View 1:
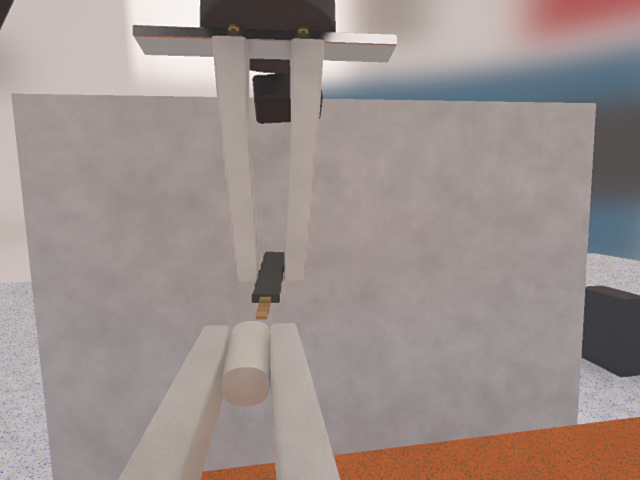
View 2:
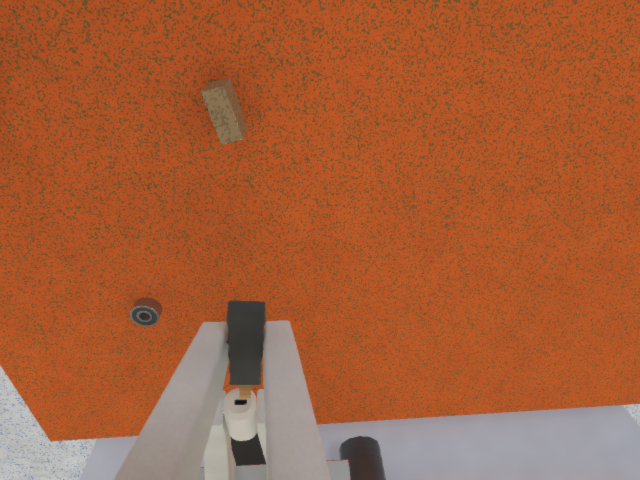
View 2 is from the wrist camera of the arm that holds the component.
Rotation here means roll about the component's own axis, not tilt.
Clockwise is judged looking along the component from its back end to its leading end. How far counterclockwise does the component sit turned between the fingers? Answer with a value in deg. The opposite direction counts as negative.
0
